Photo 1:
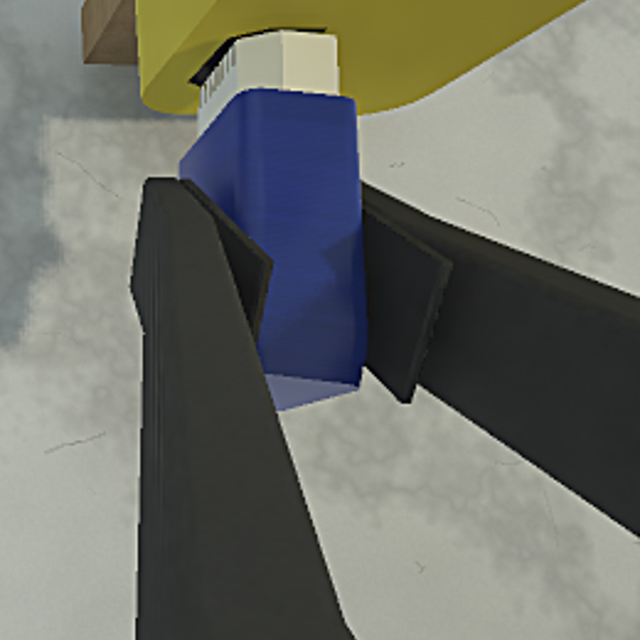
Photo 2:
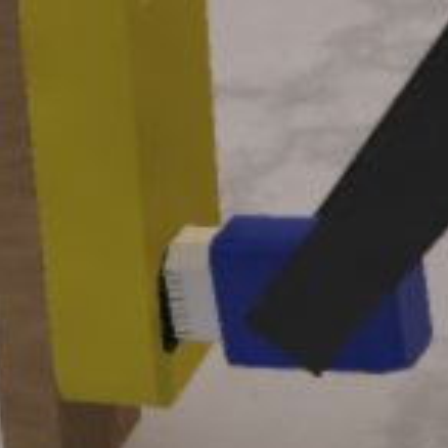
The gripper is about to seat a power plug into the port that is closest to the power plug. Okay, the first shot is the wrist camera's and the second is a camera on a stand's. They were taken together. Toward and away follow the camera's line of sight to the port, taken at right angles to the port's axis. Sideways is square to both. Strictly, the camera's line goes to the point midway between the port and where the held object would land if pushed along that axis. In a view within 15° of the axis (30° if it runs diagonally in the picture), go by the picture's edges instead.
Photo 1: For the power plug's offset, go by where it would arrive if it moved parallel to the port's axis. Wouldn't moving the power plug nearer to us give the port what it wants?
No

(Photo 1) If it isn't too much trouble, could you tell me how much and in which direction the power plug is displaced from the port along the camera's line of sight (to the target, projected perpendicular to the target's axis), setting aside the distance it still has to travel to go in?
3 mm toward the camera

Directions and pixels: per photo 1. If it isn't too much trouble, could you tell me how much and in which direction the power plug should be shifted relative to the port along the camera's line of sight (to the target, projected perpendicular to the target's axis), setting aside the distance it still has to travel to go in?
3 mm away from the camera

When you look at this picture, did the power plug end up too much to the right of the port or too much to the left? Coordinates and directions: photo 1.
right

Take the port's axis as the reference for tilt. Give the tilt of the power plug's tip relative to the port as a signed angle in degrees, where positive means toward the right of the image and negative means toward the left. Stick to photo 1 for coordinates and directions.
+4°

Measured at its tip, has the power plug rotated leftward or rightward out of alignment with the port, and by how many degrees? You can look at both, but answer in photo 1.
Rightward, 4°

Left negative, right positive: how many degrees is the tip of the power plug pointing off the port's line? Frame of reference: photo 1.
4°

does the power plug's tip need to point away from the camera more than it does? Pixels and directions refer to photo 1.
no
